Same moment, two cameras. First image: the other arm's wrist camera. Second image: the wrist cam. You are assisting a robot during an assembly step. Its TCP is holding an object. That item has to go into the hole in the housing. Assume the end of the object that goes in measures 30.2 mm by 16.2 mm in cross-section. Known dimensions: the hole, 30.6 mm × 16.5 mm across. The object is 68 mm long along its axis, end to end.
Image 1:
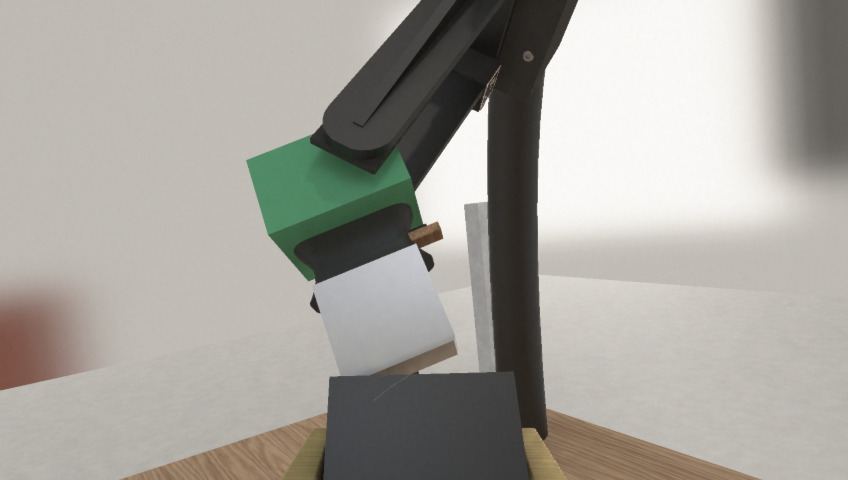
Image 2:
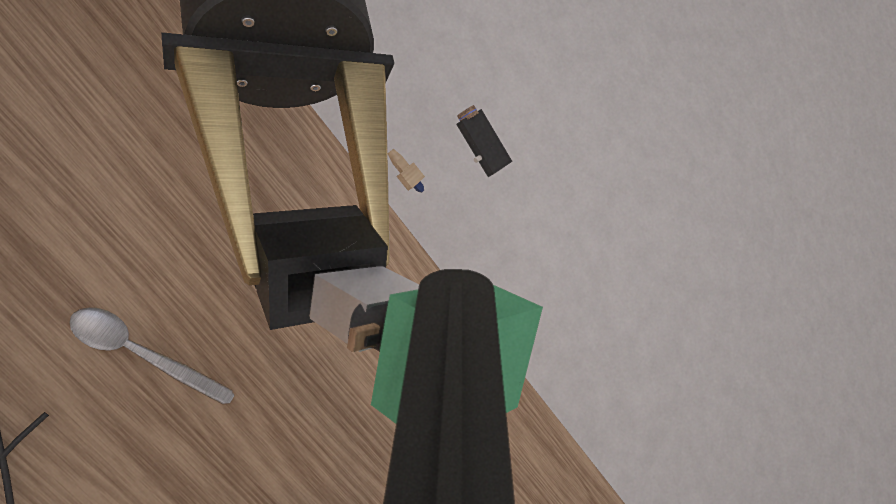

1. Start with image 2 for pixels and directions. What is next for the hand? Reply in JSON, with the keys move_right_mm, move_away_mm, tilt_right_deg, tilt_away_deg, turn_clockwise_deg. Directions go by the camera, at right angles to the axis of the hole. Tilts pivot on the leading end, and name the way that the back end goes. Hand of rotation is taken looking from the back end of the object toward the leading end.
{"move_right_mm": -4.6, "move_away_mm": 0.7, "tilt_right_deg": -20, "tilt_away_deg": -1, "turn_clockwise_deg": -11}
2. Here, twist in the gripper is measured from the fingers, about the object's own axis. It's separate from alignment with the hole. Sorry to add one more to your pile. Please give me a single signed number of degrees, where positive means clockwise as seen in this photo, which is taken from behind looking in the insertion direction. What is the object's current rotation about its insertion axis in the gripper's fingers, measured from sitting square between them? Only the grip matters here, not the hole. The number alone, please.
17
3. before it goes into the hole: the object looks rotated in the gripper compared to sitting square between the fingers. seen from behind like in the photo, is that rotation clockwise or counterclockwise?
clockwise
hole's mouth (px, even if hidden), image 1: [420, 396]
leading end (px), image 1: [405, 368]
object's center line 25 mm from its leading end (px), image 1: [374, 286]
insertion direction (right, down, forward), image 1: [0.04, 0.81, -0.58]
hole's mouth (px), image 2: [329, 287]
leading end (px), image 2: [345, 289]
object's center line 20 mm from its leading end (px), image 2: [381, 310]
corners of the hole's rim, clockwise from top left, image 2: [287, 274], [370, 263], [367, 299], [288, 312]
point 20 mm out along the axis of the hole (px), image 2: [346, 319]
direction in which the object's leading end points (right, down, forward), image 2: [-0.73, -0.31, 0.61]
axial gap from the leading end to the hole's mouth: 7 mm
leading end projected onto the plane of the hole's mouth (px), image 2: [340, 280]
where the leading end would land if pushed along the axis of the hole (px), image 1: [405, 393]
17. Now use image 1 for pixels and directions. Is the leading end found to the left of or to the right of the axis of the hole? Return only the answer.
left
